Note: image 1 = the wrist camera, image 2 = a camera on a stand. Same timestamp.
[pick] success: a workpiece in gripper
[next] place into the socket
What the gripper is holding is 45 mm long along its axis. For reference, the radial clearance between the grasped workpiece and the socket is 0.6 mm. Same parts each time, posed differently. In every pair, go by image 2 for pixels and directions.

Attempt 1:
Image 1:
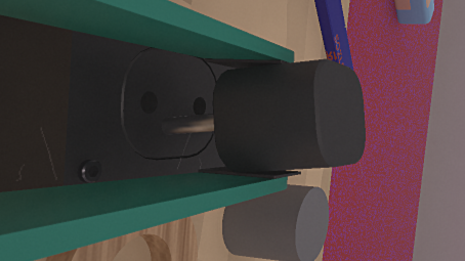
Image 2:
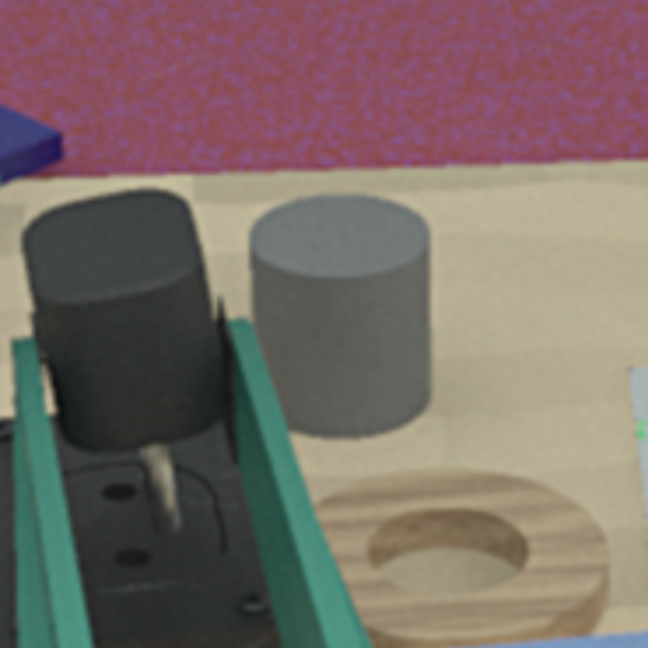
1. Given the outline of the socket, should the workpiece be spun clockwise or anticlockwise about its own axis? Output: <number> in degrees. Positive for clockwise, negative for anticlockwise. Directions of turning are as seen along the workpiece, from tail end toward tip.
0
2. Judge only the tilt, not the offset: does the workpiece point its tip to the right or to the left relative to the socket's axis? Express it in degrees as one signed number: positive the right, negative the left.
7
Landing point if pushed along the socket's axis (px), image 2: [161, 510]
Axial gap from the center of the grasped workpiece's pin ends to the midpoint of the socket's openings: 2.6 mm

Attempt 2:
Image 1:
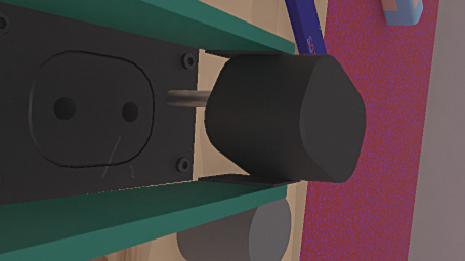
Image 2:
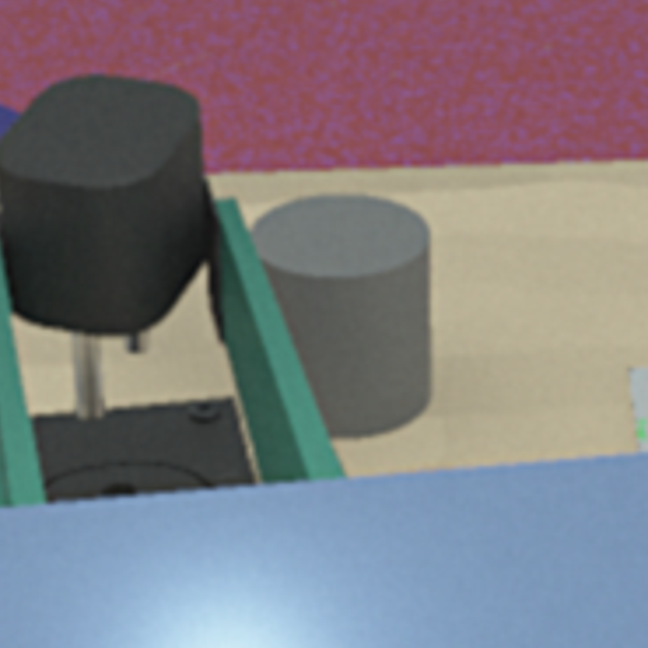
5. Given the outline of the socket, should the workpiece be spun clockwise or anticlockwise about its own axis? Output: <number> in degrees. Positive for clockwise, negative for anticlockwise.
-28
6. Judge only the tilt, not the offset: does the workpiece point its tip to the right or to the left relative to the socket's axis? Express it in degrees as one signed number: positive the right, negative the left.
1
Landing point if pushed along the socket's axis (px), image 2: [119, 477]
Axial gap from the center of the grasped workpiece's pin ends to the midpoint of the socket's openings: 17.2 mm
